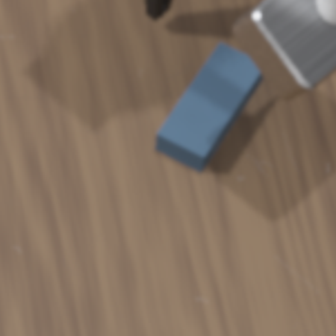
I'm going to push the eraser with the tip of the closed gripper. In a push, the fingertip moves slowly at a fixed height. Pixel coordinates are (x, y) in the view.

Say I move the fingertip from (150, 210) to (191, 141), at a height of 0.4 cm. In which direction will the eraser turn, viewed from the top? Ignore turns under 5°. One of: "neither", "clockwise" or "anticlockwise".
neither
